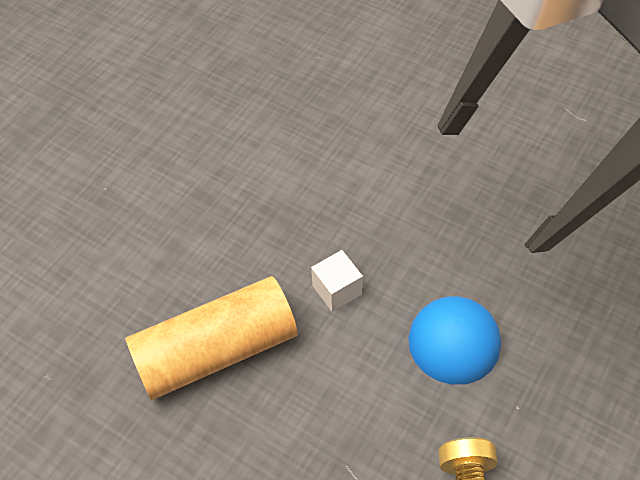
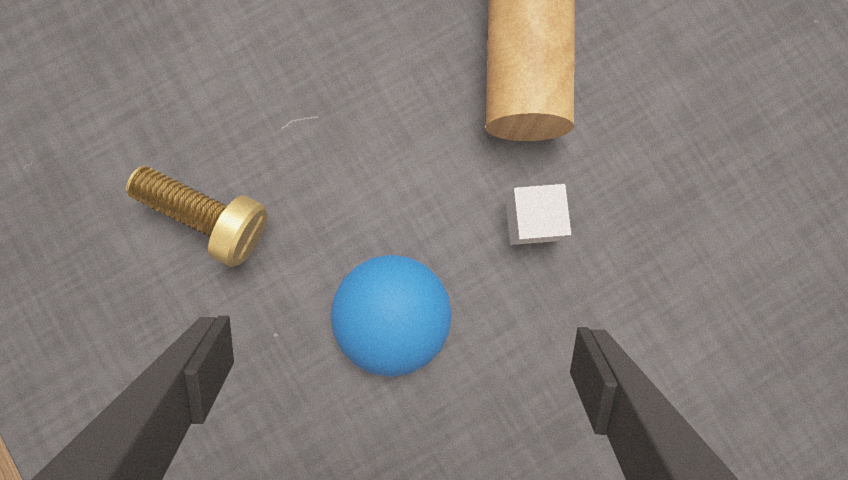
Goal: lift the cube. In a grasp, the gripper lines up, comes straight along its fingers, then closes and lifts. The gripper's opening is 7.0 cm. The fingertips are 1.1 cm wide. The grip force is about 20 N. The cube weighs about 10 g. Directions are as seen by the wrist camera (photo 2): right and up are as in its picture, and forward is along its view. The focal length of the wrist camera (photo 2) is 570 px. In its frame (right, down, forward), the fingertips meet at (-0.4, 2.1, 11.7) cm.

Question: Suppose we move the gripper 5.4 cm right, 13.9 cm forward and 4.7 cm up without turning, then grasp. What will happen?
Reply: It's held firmly, and lifts cleanly.
